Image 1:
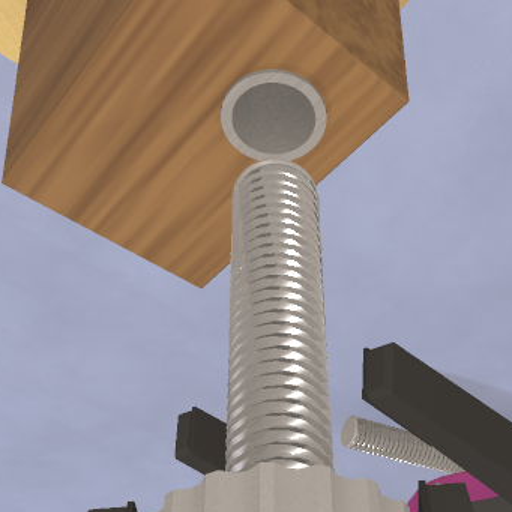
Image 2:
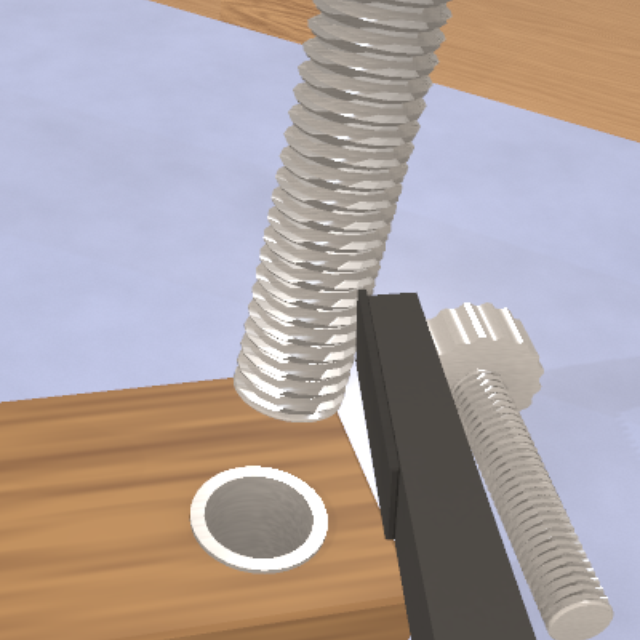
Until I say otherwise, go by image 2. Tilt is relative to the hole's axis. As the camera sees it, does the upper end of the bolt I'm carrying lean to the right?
Yes

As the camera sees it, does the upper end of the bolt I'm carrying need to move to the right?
No

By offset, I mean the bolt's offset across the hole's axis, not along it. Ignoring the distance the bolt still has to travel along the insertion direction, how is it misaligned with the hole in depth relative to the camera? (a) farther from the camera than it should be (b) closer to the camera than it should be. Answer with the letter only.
a

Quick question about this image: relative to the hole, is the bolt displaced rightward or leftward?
It's displaced rightward.

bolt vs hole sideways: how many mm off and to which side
2.1 mm, right

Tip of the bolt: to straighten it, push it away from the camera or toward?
Away

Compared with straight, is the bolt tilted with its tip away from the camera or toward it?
It's tilted with its tip toward the camera.

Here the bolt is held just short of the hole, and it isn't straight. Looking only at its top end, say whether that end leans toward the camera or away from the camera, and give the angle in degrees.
Away from the camera, 9°
